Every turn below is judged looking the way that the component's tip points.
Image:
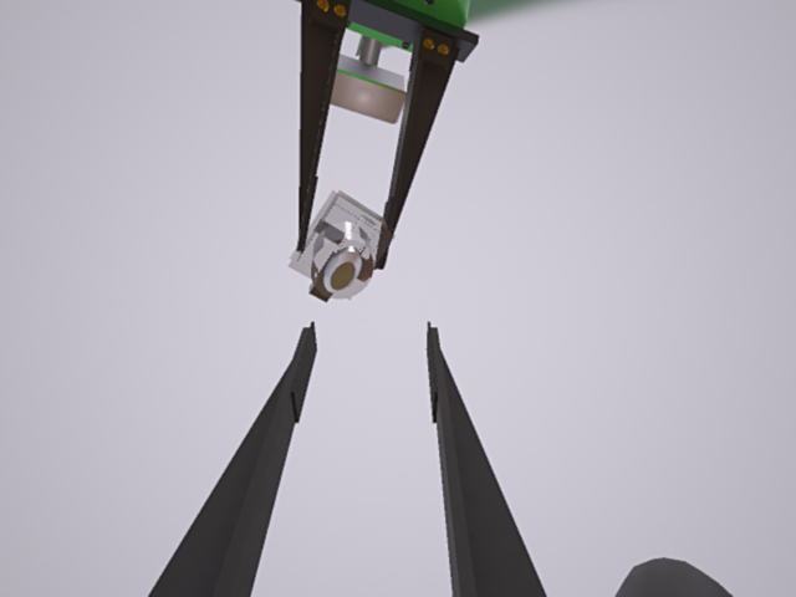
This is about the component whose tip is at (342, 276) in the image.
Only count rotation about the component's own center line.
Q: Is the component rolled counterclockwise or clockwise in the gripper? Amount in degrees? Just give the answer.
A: Counterclockwise, 18°
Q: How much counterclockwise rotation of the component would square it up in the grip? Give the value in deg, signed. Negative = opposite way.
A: -18
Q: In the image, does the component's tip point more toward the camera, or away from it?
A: Toward
